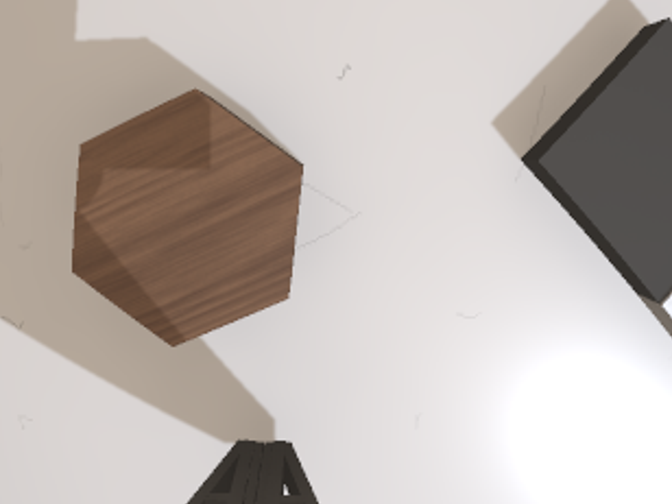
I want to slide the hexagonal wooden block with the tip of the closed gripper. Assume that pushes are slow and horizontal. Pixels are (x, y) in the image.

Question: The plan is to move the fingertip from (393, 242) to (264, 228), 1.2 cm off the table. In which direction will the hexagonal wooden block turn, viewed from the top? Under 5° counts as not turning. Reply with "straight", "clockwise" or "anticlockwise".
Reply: straight
